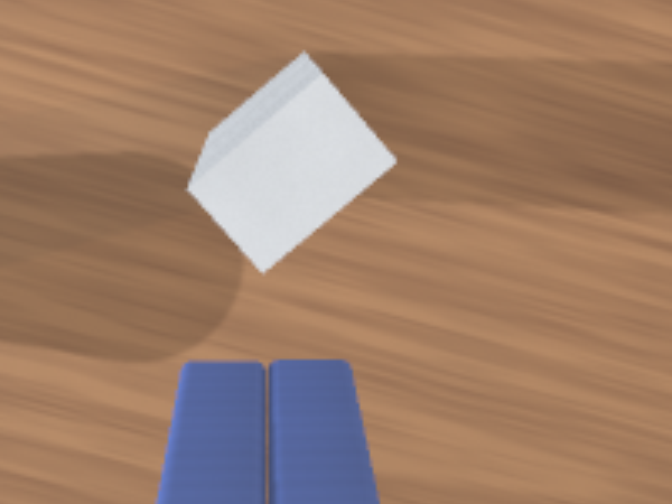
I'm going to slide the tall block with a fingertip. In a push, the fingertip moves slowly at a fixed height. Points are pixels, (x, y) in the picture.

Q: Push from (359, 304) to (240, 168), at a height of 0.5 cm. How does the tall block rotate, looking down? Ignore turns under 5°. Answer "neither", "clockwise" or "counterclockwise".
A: clockwise
